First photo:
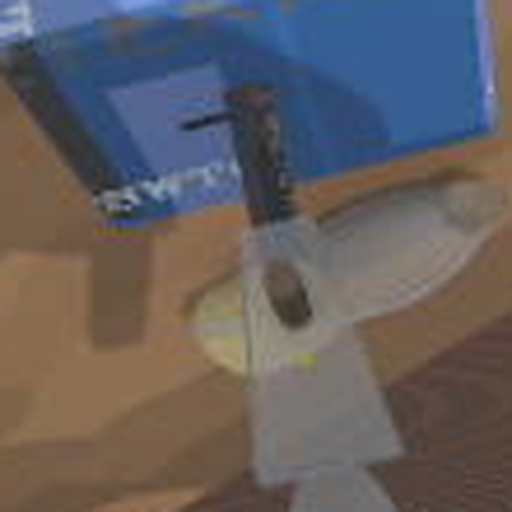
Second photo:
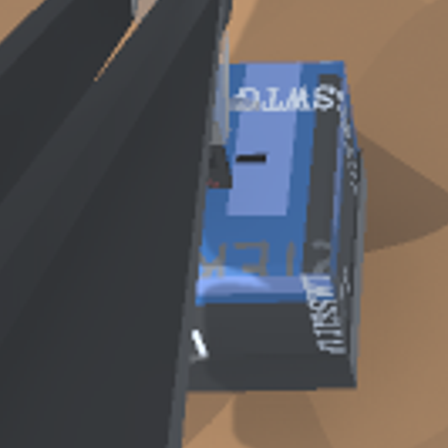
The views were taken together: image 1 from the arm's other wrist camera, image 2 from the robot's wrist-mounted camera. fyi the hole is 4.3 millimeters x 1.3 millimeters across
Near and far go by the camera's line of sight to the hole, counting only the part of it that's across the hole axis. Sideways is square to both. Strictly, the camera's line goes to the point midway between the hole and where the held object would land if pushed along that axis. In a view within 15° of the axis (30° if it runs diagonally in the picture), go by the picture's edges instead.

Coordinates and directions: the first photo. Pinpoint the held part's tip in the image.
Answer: [244, 86]
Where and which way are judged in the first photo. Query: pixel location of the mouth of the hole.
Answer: [207, 121]
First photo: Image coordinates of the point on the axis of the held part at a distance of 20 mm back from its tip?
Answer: [297, 318]
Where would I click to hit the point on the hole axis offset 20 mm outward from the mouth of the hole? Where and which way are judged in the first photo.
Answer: [255, 341]
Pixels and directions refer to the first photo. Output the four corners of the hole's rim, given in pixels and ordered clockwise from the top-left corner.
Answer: [181, 124], [230, 112], [233, 118], [184, 130]
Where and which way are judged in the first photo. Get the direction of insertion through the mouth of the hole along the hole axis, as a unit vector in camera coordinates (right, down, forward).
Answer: [-0.21, -0.93, 0.29]
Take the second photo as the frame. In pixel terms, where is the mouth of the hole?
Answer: [251, 158]
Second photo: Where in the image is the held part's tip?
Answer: [220, 186]
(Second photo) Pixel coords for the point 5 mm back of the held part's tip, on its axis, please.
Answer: [215, 166]
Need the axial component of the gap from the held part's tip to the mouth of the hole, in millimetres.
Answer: 0.2
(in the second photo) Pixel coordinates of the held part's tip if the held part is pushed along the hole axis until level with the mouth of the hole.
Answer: [221, 186]
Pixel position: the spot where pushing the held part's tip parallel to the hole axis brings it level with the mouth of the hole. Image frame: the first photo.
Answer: [244, 84]
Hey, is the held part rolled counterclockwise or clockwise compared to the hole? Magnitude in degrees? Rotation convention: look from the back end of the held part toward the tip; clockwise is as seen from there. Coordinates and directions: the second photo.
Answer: Unclear from this view: somewhere between 11.0° clockwise and 29.0° counterclockwise. A closer look or another angle would help.
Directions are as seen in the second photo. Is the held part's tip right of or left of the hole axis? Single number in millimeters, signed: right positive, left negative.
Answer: -5.6
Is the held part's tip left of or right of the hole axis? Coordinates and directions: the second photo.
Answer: left
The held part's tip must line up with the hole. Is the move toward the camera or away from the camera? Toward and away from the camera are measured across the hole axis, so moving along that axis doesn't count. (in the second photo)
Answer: away
